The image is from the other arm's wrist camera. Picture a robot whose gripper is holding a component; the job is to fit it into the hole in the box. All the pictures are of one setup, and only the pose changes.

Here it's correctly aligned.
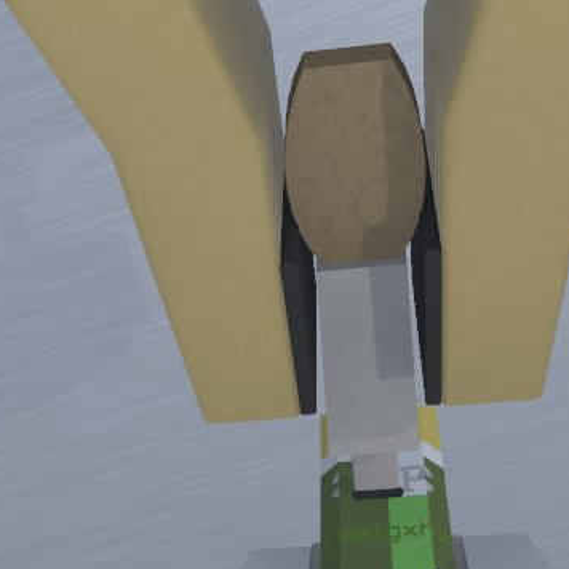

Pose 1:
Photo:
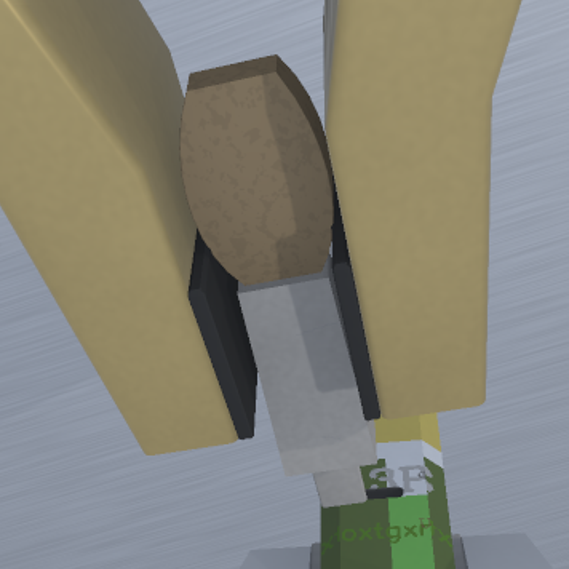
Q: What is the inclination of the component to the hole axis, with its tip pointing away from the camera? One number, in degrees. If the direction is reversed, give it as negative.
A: 0
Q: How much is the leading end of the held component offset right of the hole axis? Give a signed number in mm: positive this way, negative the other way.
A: -3.6
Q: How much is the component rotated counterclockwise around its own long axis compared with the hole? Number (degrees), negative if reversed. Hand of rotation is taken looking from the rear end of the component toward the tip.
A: 0
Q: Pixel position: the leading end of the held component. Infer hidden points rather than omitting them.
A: (344, 502)
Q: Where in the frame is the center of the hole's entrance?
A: (377, 493)
